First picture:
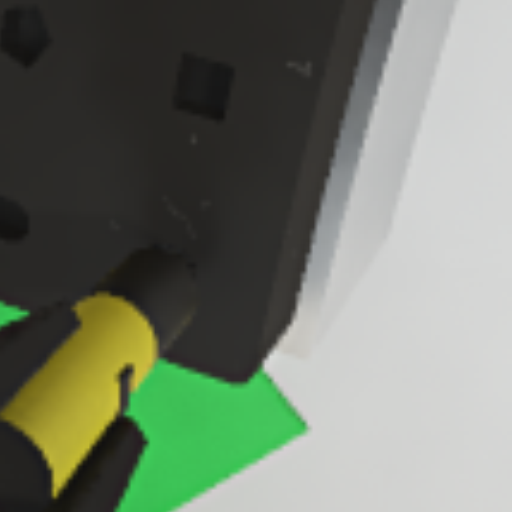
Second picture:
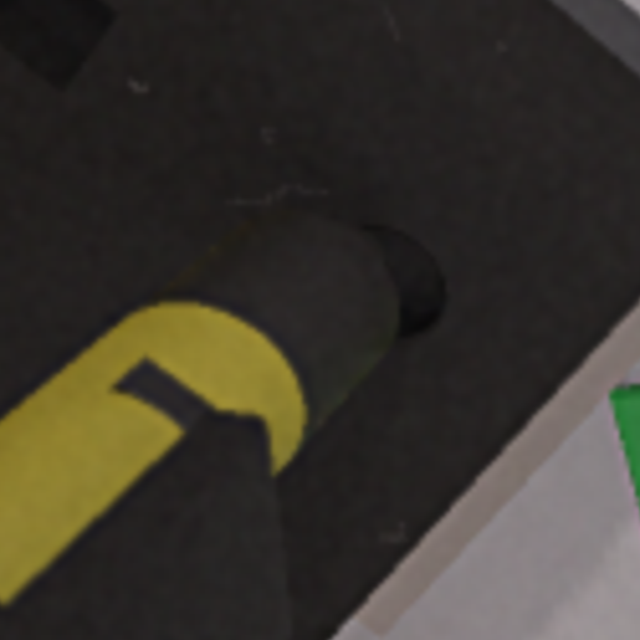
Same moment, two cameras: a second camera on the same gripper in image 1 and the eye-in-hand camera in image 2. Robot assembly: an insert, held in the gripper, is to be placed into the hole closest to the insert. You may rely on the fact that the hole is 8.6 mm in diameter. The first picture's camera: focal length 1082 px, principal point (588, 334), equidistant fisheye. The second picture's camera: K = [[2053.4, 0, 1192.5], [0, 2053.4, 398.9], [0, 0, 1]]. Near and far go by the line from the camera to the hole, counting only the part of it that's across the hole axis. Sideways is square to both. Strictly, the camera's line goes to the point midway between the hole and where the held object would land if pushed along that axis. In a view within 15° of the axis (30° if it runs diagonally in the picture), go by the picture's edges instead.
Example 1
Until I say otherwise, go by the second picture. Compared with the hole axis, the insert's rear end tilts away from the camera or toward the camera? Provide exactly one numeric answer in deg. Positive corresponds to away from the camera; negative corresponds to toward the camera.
-2
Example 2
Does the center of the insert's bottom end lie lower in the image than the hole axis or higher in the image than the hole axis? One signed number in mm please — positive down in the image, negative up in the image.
-3.0
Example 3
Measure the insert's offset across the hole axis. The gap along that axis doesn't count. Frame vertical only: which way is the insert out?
Toward the top
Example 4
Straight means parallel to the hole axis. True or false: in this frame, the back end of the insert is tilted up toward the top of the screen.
False
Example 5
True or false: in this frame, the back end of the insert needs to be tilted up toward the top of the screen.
True
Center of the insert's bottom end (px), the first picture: (170, 274)
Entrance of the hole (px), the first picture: (166, 274)
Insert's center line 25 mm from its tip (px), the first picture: (97, 355)
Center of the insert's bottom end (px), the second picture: (339, 266)
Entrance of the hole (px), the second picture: (382, 286)
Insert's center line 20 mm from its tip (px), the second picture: (207, 391)
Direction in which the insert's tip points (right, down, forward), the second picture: [0.03, -0.44, 0.90]
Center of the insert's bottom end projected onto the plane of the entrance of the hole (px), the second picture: (368, 240)
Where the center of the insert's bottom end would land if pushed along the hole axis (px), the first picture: (183, 262)
